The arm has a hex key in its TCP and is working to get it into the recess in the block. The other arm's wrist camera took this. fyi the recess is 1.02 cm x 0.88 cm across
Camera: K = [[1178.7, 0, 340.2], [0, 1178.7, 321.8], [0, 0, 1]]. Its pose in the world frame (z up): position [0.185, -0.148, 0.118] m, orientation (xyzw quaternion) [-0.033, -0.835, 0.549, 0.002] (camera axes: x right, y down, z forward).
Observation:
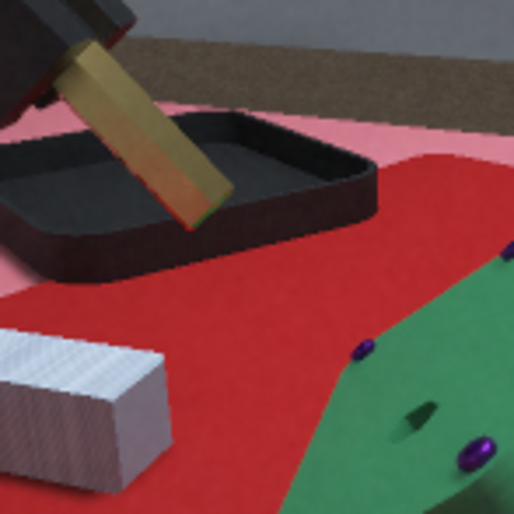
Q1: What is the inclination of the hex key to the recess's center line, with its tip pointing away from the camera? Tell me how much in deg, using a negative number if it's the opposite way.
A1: -2

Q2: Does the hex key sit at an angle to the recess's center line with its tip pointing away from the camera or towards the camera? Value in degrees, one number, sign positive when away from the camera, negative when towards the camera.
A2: -2

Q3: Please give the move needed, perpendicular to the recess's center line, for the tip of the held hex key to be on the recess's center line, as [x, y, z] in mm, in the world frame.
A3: [-2.3, 0.1, 1.7]

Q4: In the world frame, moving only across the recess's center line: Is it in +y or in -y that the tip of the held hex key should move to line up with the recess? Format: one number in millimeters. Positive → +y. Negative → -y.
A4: 0

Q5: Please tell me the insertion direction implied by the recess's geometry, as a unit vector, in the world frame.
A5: [-0.59, 0.15, -0.79]

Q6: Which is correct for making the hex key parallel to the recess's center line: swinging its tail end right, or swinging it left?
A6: Right

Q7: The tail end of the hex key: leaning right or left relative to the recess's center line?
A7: Left
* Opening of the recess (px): (412, 422)
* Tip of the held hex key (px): (212, 211)
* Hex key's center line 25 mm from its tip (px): (85, 77)
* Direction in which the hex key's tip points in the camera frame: [0.68, 0.72, 0.16]
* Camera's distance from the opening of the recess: 17.4 cm
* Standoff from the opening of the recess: 42 mm
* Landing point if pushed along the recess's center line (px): (397, 433)
